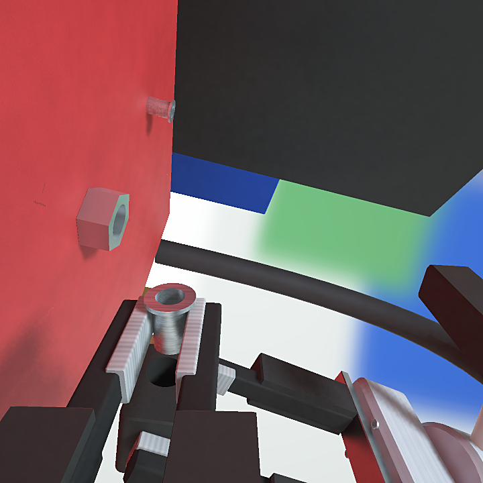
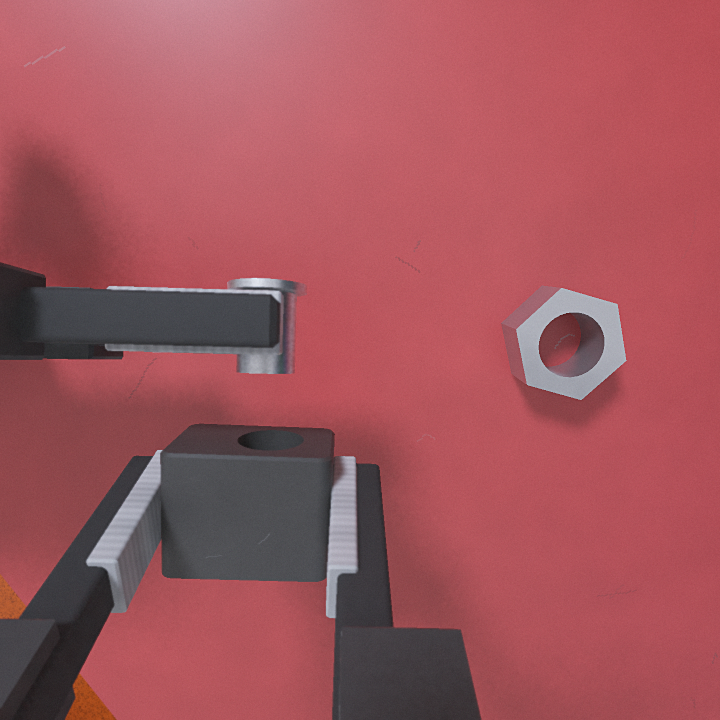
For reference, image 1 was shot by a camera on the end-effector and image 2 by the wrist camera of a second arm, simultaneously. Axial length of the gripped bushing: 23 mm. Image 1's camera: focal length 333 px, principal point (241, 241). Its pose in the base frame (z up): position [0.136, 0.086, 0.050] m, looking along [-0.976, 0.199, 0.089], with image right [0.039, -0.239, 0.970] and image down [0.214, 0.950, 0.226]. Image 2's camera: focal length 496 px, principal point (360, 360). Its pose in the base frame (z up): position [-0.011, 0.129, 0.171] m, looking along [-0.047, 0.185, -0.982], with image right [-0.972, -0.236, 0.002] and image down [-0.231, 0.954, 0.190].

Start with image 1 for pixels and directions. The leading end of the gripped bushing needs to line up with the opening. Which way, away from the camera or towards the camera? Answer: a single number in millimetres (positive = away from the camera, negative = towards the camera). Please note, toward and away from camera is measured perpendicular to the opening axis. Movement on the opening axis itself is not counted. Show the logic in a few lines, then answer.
Image 1: leading end at (172, 341), opening at (165, 371)
Image 2: leading end at (265, 372), opening at (271, 439)
Let g be the gap along the axis, d the offset away from image 1's camera, and s the offset to the right in image 1
s ≈ 0.9 mm
In image 1 it looks 11.8 mm out along the axis: 0.7 g + 0.71 d = 11.8
In image 2 it looks -1.7 mm across the axis (right is positive): 1.0 d - 0.07 s = -1.7
Solving: g = 18.5 mm, d = -1.6 mm
Answer: 1.6
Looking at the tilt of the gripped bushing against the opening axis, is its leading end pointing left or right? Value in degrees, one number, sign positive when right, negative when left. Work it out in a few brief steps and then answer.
Leading end at (172, 341)
20 mm back along its center line: (170, 302)
If it were straight, that would be at (178, 302)
The difference has a component of 7.5 px left
At about 2.53 px/mm, that's 7.5 / 2.53 = 3.0 mm
Its back end leans asin(3.0 / 20) = 9° that way, so its leading end points right
Answer: 9
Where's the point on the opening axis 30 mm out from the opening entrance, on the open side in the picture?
(173, 317)
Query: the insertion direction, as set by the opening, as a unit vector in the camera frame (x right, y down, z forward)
[-0.20, 0.90, 0.38]
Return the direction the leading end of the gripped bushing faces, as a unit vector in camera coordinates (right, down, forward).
[-0.05, 0.91, 0.41]
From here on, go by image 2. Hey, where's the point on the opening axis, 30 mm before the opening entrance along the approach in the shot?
(273, 328)
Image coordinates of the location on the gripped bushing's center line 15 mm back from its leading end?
(267, 315)
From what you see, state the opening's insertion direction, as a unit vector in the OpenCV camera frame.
[-0.05, 0.99, 0.15]
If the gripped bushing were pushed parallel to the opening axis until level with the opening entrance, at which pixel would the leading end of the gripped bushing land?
(264, 440)
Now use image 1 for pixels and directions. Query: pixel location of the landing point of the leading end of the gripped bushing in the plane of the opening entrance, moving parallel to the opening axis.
(167, 374)
